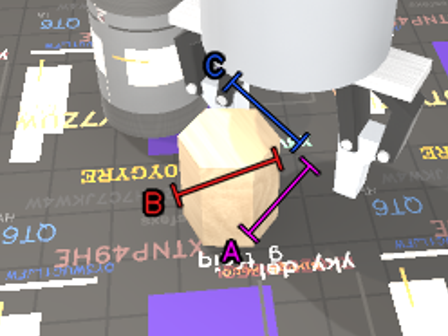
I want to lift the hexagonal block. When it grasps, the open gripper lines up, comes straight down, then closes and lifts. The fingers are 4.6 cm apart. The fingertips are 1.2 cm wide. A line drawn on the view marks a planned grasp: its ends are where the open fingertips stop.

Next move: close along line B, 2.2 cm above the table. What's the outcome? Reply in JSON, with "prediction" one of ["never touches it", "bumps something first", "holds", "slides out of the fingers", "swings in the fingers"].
{"prediction": "holds"}
